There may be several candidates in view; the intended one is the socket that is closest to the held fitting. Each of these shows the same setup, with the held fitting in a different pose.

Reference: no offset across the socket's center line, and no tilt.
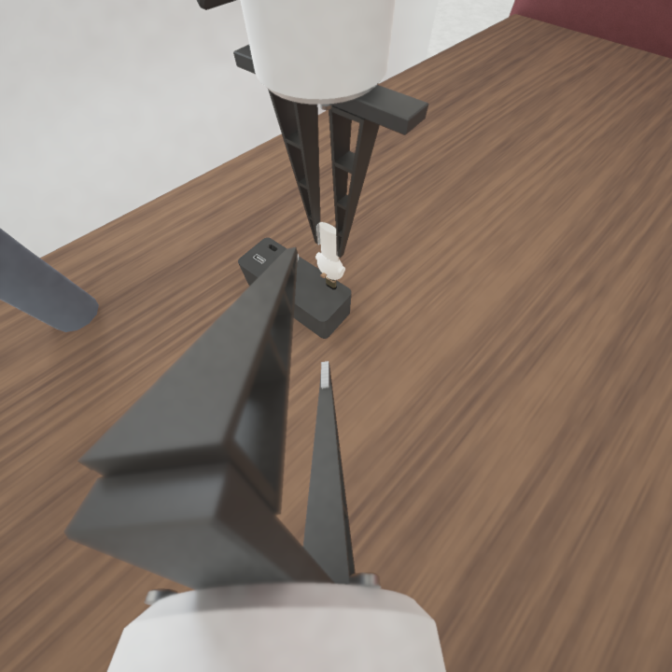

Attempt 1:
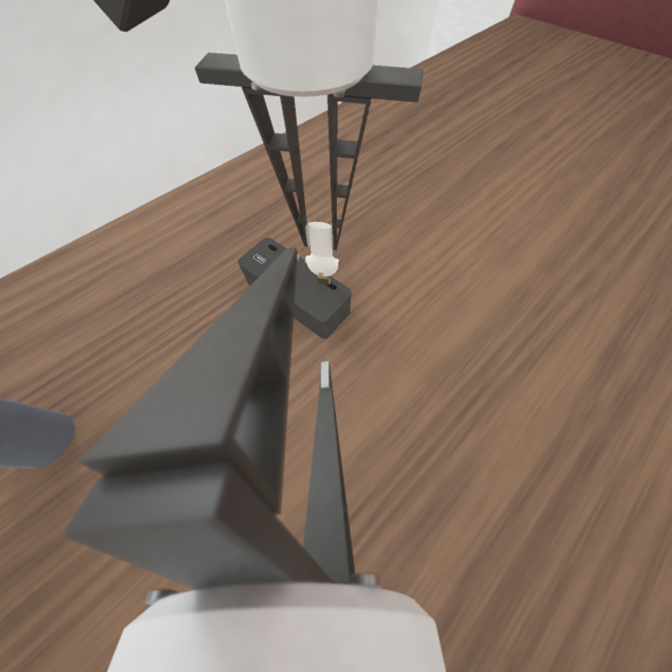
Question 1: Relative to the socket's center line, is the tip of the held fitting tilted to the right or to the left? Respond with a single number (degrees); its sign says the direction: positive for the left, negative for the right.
0.0
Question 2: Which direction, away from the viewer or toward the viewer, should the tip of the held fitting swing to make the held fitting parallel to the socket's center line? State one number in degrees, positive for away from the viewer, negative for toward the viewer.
0.0
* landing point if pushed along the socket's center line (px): (324, 285)
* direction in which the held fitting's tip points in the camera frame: [0.01, 0.45, 0.89]
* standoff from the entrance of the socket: 4.3 mm

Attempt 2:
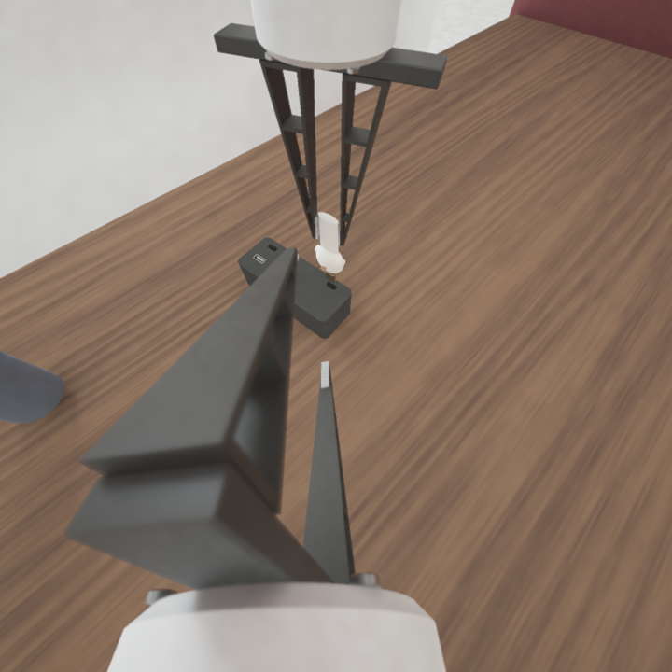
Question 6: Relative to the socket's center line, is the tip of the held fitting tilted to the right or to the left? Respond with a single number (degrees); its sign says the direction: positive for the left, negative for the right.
-0.1
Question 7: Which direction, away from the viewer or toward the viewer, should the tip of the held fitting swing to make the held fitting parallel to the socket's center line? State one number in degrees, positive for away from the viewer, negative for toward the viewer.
0.1
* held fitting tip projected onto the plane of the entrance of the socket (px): (331, 285)
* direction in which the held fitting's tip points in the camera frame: [0.01, 0.45, 0.89]
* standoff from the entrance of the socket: 10.8 mm

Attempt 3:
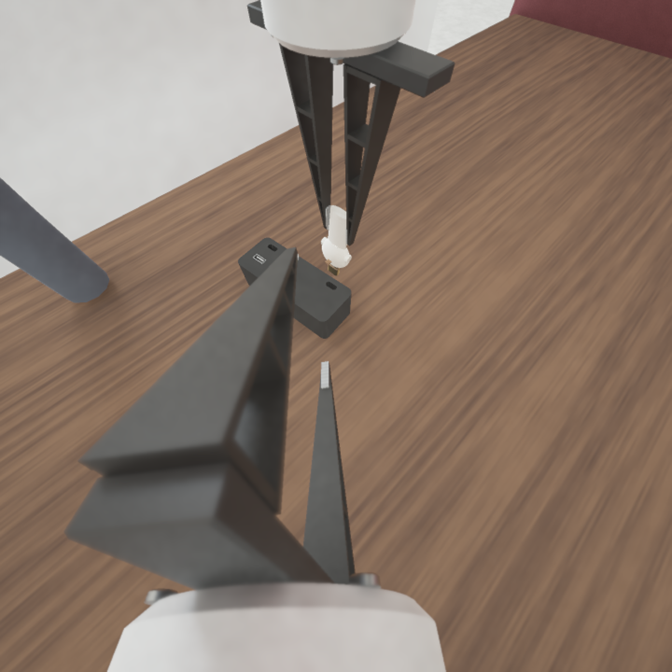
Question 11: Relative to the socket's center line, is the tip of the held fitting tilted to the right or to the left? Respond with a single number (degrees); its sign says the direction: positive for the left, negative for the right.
5.2
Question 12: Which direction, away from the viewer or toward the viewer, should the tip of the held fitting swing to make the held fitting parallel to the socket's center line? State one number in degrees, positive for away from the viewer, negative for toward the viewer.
-3.7
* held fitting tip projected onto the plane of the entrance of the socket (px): (333, 283)
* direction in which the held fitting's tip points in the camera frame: [-0.08, 0.39, 0.92]
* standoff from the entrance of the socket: 16.2 mm

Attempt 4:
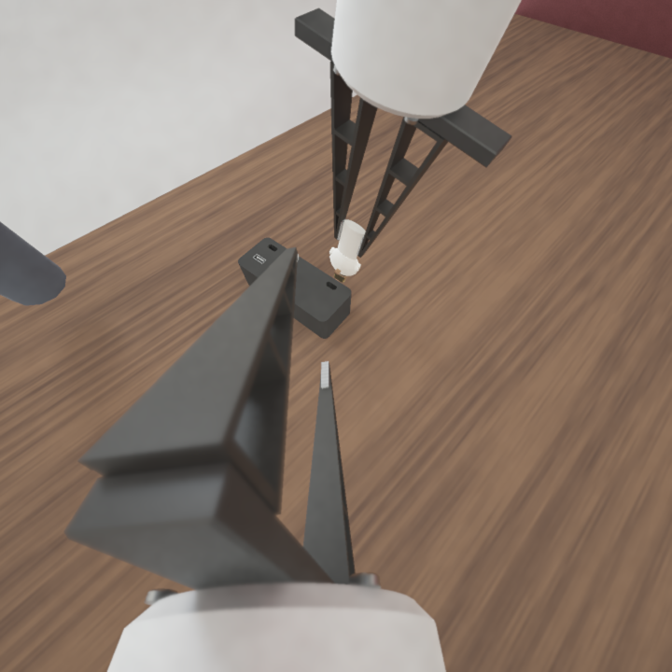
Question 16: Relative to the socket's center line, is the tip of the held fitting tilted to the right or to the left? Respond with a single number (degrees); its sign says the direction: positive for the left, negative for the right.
9.2
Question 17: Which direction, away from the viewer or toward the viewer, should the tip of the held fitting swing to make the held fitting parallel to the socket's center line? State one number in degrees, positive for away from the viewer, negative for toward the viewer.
-6.3
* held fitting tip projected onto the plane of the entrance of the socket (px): (339, 285)
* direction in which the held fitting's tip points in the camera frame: [-0.15, 0.34, 0.93]
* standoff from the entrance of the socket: 10.3 mm

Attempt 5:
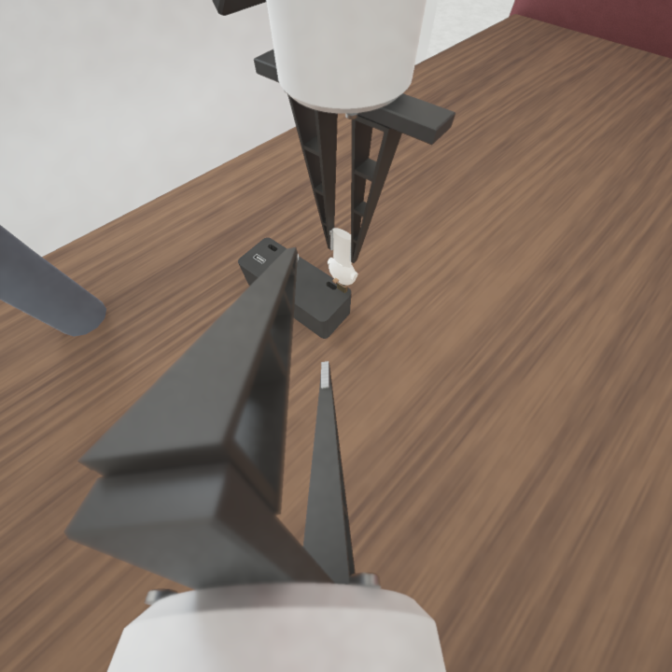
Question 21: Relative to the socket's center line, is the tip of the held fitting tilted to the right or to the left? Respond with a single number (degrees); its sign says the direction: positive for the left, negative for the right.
0.0
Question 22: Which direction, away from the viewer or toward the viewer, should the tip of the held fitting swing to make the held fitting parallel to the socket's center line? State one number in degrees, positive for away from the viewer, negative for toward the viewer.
0.1
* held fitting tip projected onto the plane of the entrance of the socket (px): (342, 290)
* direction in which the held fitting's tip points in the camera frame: [0.01, 0.45, 0.89]
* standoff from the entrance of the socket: 1.2 mm

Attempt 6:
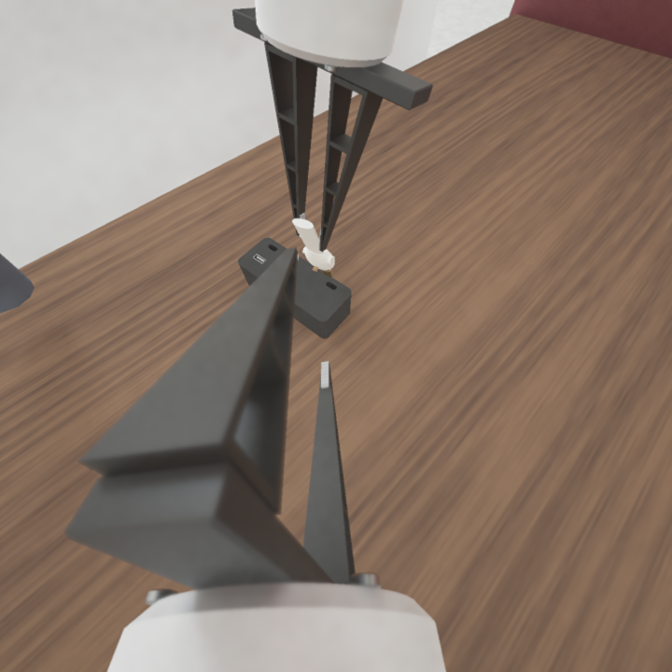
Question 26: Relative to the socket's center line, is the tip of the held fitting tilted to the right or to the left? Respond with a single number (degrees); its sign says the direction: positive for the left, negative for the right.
-13.4
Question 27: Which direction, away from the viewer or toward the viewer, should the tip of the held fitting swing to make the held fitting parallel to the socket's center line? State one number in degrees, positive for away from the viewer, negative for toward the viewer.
-7.0
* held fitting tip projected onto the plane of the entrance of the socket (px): (328, 282)
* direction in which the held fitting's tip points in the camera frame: [0.23, 0.31, 0.92]
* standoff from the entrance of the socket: 12.8 mm

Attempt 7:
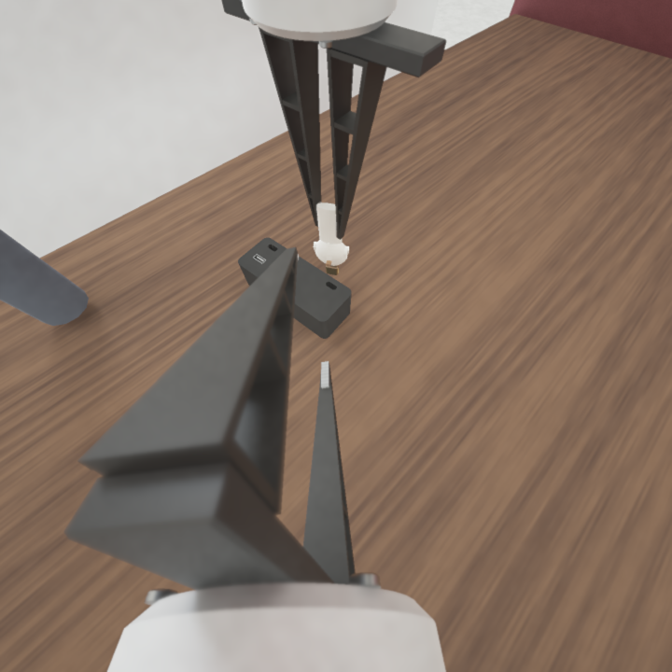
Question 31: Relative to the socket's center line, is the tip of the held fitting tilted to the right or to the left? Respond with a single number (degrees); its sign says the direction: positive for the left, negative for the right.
-0.6
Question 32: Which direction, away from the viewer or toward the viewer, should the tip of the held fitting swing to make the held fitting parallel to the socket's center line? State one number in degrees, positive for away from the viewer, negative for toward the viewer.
0.6
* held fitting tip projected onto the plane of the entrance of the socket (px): (332, 286)
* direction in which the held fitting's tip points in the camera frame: [0.02, 0.46, 0.89]
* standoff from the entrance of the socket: 20.3 mm
